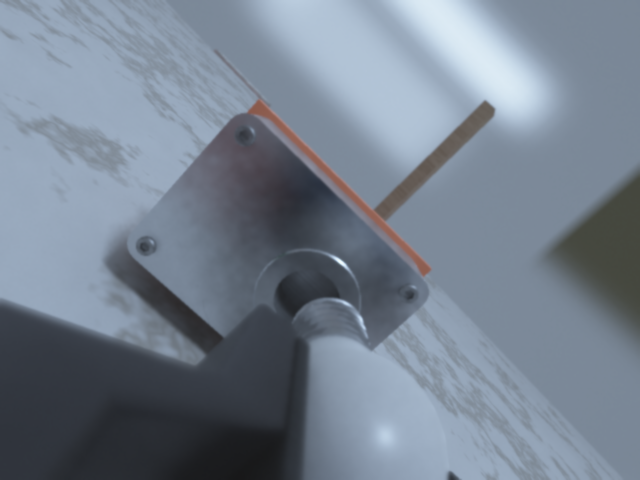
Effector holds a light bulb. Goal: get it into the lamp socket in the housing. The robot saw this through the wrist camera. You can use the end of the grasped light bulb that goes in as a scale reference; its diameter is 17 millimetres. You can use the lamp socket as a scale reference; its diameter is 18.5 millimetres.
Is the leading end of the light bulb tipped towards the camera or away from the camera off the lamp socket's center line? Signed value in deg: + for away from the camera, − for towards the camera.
-4.8
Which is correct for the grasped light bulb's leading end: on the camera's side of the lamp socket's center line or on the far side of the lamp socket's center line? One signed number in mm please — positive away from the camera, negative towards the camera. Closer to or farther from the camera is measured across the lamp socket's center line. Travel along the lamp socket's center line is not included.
-3
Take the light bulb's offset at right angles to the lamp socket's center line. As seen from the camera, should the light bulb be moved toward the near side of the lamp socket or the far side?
far
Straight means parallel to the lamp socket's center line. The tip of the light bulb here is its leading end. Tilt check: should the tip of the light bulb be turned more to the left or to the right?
right
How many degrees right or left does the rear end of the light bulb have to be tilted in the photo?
5.7° left.
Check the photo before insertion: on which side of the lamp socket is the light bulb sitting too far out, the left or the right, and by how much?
The right, 6 mm
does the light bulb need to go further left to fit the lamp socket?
yes
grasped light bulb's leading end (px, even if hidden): (327, 329)
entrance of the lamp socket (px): (306, 301)
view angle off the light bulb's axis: 30.3 degrees
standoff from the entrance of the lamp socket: 22 mm
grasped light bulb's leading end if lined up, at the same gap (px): (299, 337)
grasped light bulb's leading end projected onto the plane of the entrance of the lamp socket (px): (329, 295)
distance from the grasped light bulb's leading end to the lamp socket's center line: 7 mm
